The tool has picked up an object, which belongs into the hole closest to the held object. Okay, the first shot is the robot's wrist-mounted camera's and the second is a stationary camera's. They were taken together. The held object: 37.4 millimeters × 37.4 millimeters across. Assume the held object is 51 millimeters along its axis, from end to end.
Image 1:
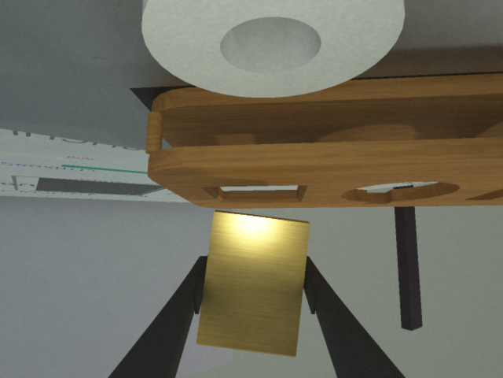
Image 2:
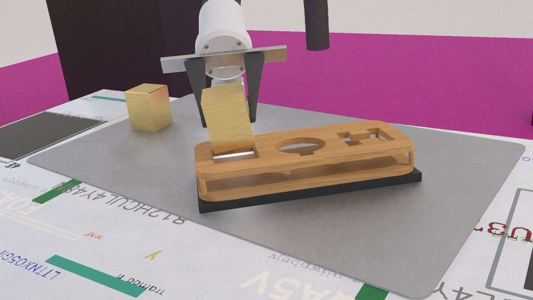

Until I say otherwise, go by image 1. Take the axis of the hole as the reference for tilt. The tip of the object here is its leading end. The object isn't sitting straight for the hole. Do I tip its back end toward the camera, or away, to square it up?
Toward

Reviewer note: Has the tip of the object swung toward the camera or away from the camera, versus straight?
The tip has swung 6° toward the camera.

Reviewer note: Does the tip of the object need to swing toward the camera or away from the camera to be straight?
The tip needs to swing 6° away from the camera.

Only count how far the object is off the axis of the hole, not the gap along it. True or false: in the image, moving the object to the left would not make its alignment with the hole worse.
True

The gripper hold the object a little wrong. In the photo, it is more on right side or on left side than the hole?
Right side

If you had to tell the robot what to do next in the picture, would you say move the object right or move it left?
I'd say move it left.

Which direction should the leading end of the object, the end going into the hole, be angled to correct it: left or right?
left

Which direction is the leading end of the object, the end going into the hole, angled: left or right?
right
